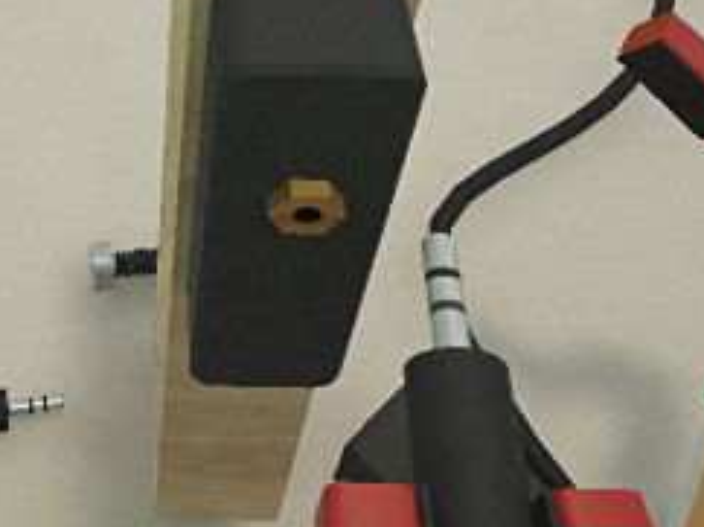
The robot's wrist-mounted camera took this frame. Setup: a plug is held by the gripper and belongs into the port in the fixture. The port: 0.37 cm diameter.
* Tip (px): (437, 239)
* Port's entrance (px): (307, 215)
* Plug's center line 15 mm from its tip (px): (456, 381)
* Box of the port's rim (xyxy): [292, 206, 322, 223]
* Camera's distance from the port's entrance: 14.0 cm
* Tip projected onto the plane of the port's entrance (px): (415, 140)
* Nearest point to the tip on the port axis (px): (319, 311)
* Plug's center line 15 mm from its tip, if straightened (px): (470, 382)

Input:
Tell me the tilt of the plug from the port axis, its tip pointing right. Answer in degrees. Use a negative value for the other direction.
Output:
5

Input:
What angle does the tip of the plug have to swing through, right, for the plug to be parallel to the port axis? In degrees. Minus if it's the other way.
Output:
-5

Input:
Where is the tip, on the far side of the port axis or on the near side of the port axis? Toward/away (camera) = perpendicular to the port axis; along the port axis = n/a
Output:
Near side
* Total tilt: 5 deg
